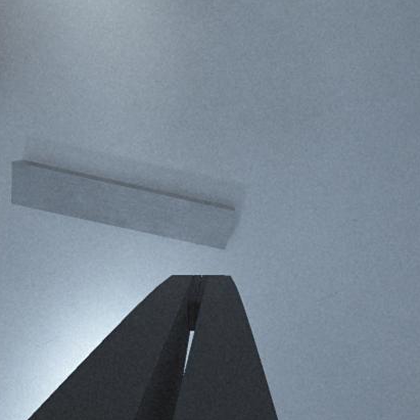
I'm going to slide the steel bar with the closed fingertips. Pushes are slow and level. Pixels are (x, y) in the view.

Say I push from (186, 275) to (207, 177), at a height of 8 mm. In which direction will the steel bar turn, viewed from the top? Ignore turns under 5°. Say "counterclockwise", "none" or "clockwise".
counterclockwise
